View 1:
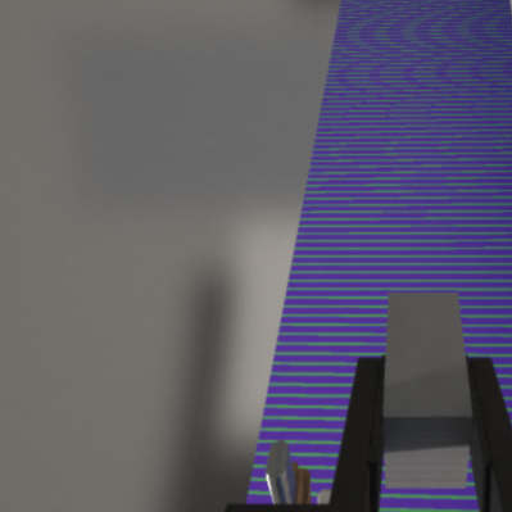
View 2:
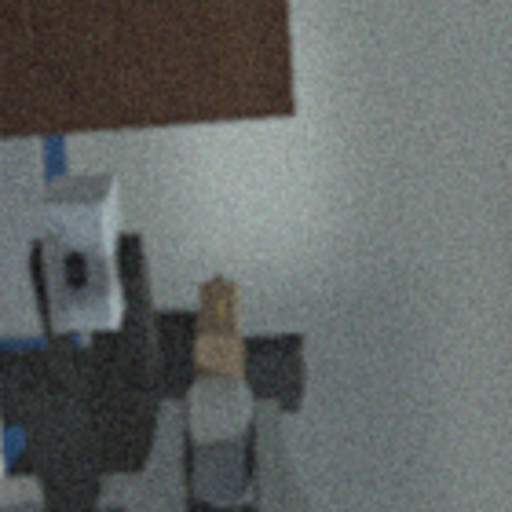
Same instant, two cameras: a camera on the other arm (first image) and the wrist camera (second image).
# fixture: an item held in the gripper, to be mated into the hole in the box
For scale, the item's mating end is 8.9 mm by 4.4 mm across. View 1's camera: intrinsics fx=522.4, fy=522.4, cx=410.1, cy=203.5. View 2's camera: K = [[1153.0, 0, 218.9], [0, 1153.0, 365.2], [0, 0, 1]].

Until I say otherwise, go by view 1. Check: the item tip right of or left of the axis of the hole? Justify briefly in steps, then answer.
Tip at (277, 458), hole at (426, 421)
Gap along the axis ≈ 11.2 mm
Pushed straight in, it lands at (270, 427)
Its miss has a component of 156.1 px left
Scale that way ≈ 4.78 px/mm
Offset = 156.1 / 4.78 = 32.7 mm
=> Left
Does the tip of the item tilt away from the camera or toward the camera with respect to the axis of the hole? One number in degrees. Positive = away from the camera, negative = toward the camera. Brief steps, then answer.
Tip at (277, 458)
20 mm back along its center line: (286, 500)
If it were straight, that would be at (288, 507)
The difference has a component of 6.8 px away from the camera
At about 4.1 px/mm, that's 6.8 / 4.1 = 1.7 mm
Its tail end leans asin(1.7 / 20) = 5° that way, so its tip points toward the camera
=> -5
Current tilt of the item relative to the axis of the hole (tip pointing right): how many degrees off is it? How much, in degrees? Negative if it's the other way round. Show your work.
Tip at (277, 458)
20 mm back along its center line: (286, 500)
If it were straight, that would be at (288, 507)
The difference has a component of 1.8 px left
At about 4.25 px/mm, that's 1.8 / 4.25 = 0.4 mm
Its tail end leans asin(0.4 / 20) = 1° that way, so its tip points right
=> 1
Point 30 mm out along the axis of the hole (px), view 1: (424, 498)
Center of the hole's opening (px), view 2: (75, 271)
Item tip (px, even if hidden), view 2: (219, 292)
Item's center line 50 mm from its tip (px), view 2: (219, 385)
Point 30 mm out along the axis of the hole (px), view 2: (54, 329)
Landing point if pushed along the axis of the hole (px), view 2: (220, 272)
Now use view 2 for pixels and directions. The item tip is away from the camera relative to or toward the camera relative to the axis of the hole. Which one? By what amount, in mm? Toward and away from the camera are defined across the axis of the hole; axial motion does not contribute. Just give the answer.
Toward, 7.8 mm
